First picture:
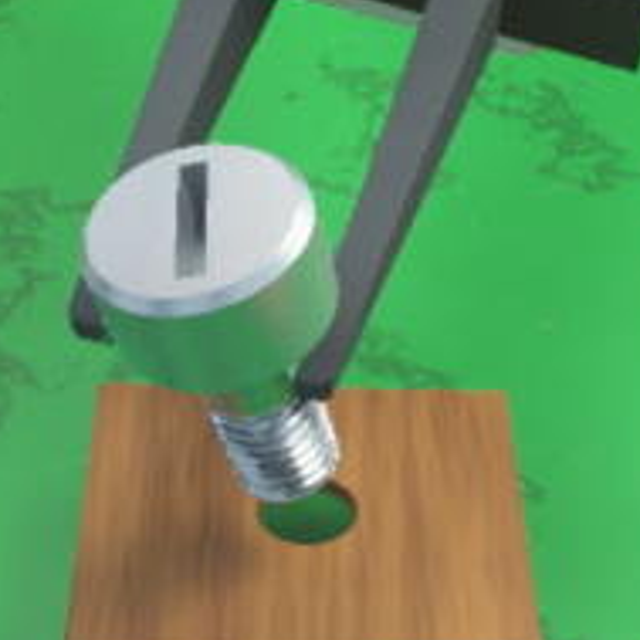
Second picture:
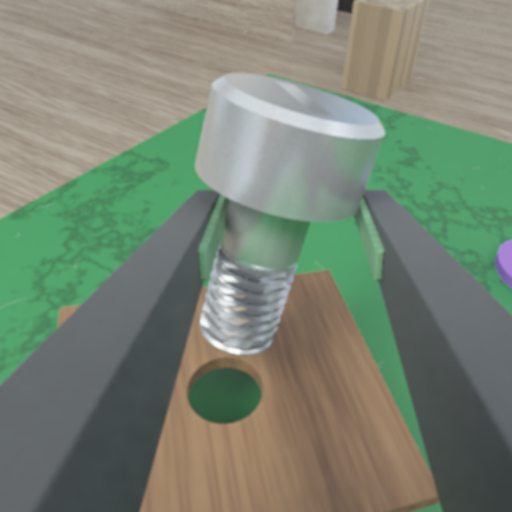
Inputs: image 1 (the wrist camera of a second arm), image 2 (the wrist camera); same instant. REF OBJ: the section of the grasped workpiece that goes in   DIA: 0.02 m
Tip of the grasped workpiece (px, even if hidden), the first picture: (288, 463)
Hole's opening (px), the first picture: (307, 509)
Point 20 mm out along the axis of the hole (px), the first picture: (307, 433)
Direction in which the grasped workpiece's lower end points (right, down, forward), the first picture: [0.11, 0.55, 0.83]
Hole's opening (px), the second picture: (225, 388)
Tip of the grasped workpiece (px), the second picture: (236, 331)
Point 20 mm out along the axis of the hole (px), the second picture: (225, 339)
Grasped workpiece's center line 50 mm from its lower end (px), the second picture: (287, 150)
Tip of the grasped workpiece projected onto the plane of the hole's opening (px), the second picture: (235, 371)
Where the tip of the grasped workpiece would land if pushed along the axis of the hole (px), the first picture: (288, 526)

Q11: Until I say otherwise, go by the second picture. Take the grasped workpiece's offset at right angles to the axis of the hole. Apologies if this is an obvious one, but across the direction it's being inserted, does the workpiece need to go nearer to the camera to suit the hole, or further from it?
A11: nearer

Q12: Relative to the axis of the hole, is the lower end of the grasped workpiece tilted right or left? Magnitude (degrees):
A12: Left, 12°

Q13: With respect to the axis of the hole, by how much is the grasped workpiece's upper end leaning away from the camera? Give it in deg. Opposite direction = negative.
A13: 11

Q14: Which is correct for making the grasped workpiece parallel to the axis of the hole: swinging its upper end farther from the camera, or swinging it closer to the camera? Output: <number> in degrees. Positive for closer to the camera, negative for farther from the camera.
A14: 11

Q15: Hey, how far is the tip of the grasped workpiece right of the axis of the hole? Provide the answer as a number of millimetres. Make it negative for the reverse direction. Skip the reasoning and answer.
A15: 2.6

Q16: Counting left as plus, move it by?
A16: 2.6 mm
